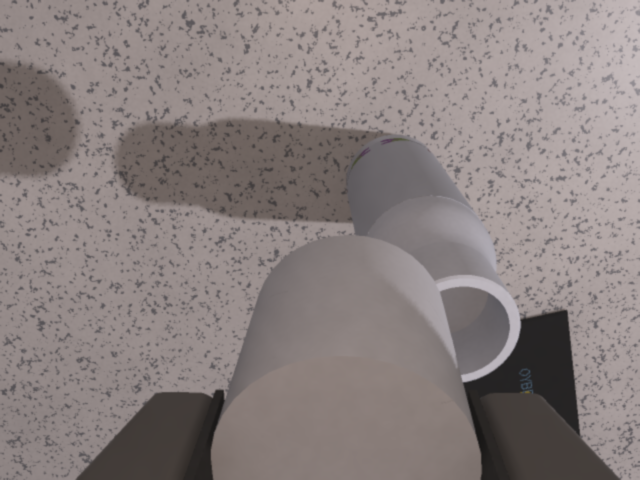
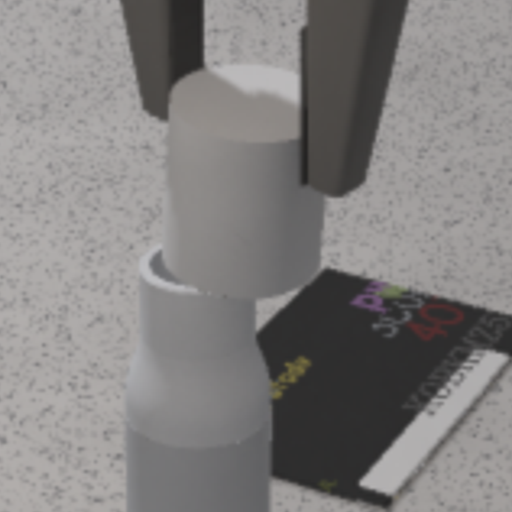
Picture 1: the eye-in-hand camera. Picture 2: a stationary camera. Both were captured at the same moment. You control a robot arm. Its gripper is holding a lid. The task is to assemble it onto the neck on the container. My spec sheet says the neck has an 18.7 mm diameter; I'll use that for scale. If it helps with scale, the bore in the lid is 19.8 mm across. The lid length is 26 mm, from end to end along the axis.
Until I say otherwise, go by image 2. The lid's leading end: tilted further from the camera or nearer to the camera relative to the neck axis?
further
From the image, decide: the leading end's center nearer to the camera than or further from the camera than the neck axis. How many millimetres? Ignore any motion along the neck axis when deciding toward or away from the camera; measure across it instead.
nearer, 17.9 mm
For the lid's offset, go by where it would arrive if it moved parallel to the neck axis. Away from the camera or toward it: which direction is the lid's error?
Toward the camera.
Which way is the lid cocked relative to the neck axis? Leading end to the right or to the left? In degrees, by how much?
left, 3°
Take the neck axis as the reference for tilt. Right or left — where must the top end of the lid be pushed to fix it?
It must be pushed to the left.
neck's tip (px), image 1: (458, 332)
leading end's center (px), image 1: (349, 321)
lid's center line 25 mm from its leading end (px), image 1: (344, 459)
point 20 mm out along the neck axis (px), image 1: (496, 420)
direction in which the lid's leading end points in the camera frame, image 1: [0.06, -0.38, 0.92]
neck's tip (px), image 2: (197, 263)
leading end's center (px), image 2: (241, 256)
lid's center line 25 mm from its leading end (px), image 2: (251, 110)
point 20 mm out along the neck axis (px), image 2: (196, 150)
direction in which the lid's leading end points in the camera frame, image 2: [-0.08, 0.87, 0.49]
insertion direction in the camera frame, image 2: [-0.02, 0.90, 0.44]
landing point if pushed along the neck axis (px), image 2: (240, 319)
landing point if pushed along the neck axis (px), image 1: (344, 282)
